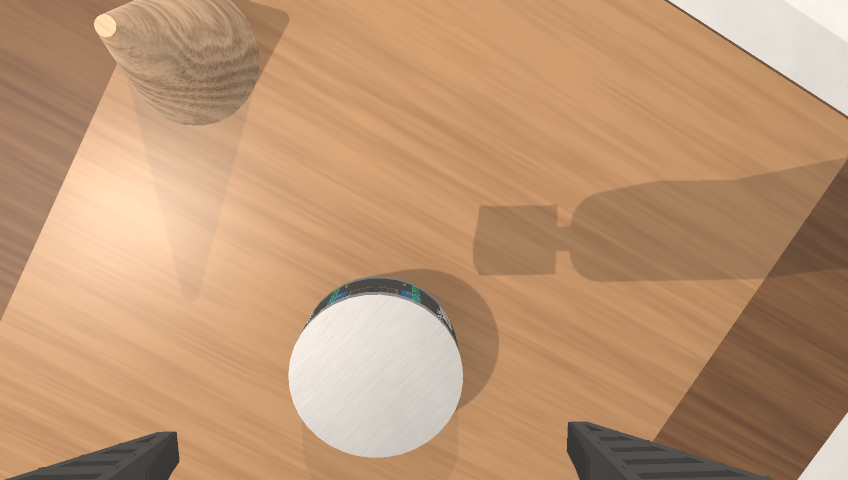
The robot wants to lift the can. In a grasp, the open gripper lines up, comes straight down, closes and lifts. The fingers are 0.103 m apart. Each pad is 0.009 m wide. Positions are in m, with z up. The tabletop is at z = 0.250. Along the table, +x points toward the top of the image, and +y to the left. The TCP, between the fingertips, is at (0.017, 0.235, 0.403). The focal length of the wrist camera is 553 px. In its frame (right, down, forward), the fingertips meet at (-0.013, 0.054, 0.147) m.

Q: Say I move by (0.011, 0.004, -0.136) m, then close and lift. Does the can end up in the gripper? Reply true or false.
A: false

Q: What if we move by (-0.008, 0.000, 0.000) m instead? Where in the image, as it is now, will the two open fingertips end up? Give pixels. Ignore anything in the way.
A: (180, 474) and (565, 464)

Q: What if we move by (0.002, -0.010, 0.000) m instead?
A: (215, 438) and (603, 428)
